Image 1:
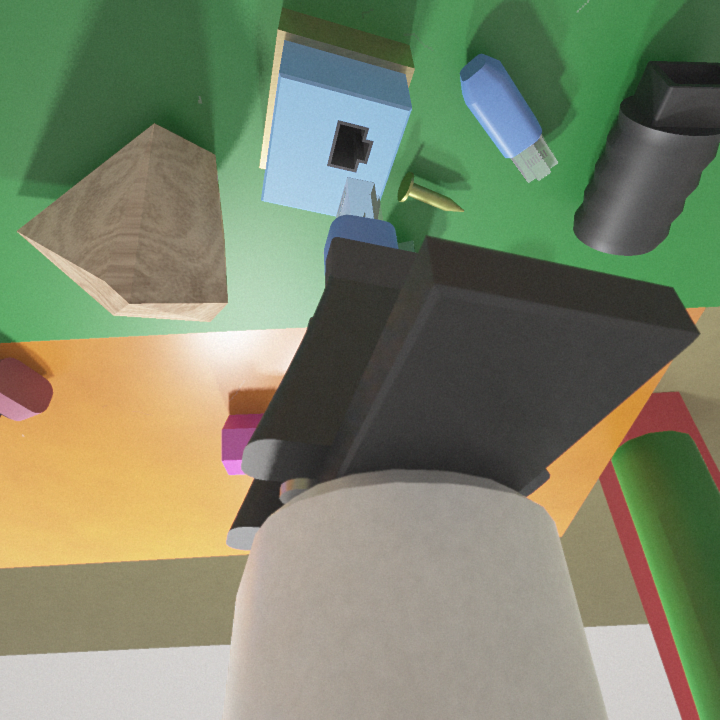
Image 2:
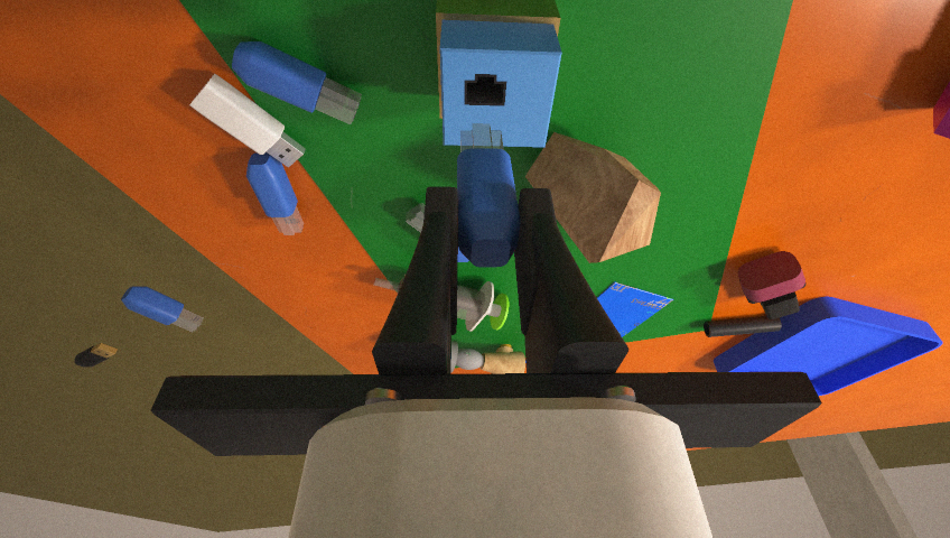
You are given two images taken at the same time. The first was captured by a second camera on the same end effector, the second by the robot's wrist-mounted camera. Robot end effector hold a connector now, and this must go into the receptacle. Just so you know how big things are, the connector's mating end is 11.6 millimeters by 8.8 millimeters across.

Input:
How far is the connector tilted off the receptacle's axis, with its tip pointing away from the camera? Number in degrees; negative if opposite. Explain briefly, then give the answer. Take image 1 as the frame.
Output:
If it were straight, the connector would be seen about 34° from end-on
It's seen about 36° from end-on
Its tail end leans 36 - 34 = 2° further from the camera, so its tip points nearer to the camera
=> -2
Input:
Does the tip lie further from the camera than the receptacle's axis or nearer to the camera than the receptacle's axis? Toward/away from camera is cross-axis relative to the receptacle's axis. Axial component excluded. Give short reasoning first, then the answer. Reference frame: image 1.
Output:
Image 1: tip at (354, 199), receptacle at (347, 147)
Image 2: tip at (480, 140), receptacle at (485, 93)
Let g be the gap along the axis, d the offset away from image 1's camera, and s the offset to the right in image 1
s ≈ 1.4 mm
In image 1 it looks 11.7 mm out along the axis: 0.48 g + 0.88 d - 0.01 s = 11.7
In image 2 it looks 12.6 mm out along the axis: 0.49 g - 0.16 d - 0.86 s = 12.6
Solving: g = 27.6 mm, d = -1.7 mm
=> nearer
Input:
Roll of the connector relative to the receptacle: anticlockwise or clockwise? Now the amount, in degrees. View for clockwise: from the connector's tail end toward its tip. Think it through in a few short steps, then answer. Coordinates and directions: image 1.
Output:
Across its tip, its midline runs from (336, 196) to (371, 202)
Matched to the receptacle, that would run from (336, 196) to (371, 202)
So it's rolled about 0°
=> 0°
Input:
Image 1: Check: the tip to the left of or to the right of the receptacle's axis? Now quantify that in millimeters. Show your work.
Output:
Tip at (354, 199), receptacle at (347, 147)
Gap along the axis ≈ 27.6 mm
Pushed straight in, it lands at (352, 140)
Its miss has a component of 5.1 px to the right
Scale that way ≈ 3.63 px/mm
Offset = 5.1 / 3.63 = 1.4 mm
=> right, 1.4 mm
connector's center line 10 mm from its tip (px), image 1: (357, 226)
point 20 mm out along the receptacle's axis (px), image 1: (348, 188)
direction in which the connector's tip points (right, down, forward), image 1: [-0.08, -0.80, 0.59]
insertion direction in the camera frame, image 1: [-0.03, -0.78, 0.63]
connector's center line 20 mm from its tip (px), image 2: (484, 182)
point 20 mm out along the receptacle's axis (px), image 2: (486, 128)
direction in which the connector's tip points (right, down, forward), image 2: [-0.06, -0.74, 0.67]
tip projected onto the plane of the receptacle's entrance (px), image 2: (478, 90)
